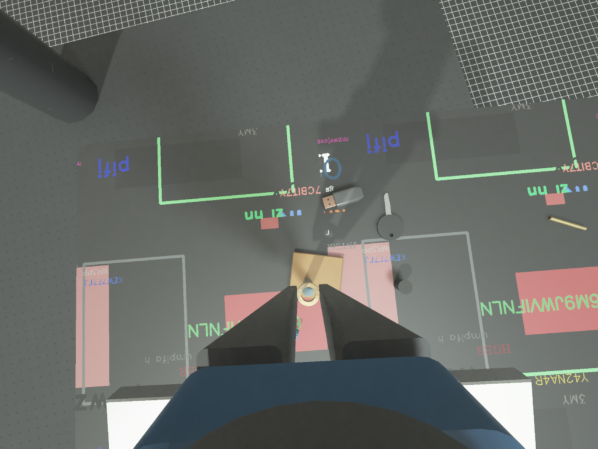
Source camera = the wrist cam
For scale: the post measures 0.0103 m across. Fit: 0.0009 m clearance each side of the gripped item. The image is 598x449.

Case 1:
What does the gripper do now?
It's lined up and straight, so slide it straight on.

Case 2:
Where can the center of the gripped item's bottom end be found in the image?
x=308, y=293

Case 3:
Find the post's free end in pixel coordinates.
x=308, y=290

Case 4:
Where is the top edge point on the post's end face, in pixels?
x=308, y=284

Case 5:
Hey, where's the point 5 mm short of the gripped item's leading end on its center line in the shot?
x=308, y=294

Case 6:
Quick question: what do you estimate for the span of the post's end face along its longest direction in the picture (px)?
12

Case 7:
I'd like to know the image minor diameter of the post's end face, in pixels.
12

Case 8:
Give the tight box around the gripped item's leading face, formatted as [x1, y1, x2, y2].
[297, 281, 319, 304]

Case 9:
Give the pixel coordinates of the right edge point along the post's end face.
x=314, y=290

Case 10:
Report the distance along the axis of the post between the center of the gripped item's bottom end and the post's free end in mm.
Hard to tell from nearly end-on: probably 4 to 26 mm. A side view would help.

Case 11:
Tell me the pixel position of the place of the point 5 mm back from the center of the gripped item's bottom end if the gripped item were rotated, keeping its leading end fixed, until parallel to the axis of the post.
x=308, y=294

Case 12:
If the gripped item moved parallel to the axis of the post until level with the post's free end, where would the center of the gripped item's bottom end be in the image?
x=308, y=290
